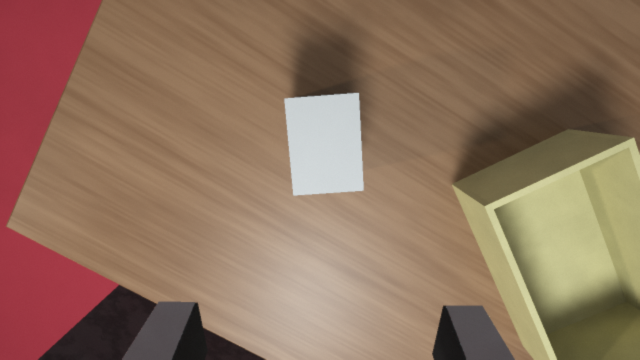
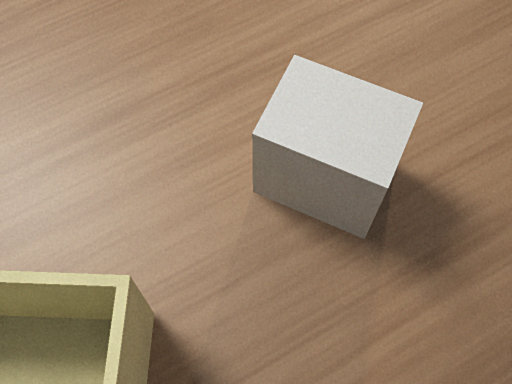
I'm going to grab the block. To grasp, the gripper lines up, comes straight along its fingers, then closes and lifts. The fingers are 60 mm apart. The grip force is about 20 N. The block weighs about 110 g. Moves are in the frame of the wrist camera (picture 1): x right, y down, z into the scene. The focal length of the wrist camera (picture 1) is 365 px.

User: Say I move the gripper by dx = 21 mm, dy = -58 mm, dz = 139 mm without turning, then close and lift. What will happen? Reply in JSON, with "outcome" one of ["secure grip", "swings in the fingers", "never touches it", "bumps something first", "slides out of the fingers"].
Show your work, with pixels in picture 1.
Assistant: Open fingertips: (305, 148) and (399, 149)
Their height above the table: 24 mm
Way in: a finger hits the block at (301, 185).
Answer: {"outcome": "bumps something first"}

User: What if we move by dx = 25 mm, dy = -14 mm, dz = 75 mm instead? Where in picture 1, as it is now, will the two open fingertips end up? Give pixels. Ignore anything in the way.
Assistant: (309, 230) and (439, 232)

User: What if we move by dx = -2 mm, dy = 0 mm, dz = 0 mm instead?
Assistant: (195, 327) and (428, 330)

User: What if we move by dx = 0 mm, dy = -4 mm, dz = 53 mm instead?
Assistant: (245, 264) and (394, 266)

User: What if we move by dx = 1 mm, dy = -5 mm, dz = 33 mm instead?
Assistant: (237, 273) and (410, 275)

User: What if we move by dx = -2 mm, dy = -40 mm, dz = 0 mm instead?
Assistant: (196, 169) and (430, 172)
